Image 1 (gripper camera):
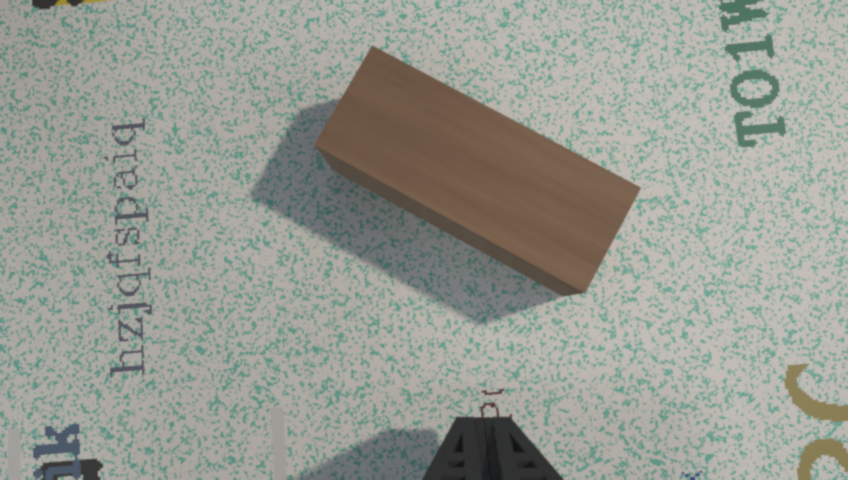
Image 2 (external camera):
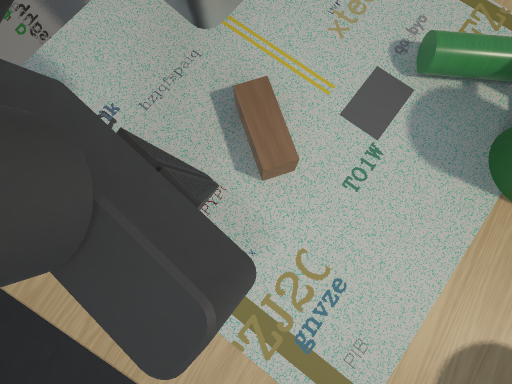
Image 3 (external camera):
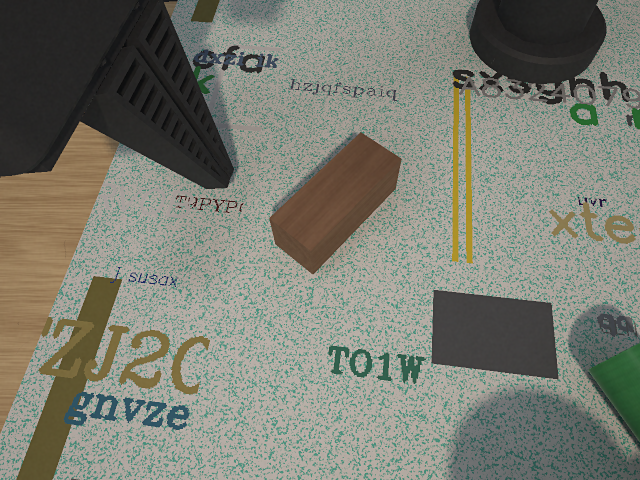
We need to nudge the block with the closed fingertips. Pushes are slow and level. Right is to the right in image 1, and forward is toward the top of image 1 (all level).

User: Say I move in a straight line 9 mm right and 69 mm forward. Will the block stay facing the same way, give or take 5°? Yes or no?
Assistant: No

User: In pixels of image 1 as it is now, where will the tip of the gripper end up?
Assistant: (515, 173)

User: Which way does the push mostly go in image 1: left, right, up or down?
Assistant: up

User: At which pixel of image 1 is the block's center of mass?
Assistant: (473, 178)

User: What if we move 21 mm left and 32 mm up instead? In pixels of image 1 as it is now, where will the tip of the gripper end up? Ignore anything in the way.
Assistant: (389, 472)

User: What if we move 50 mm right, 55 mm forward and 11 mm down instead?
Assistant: (660, 230)

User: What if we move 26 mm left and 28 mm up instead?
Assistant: (367, 467)
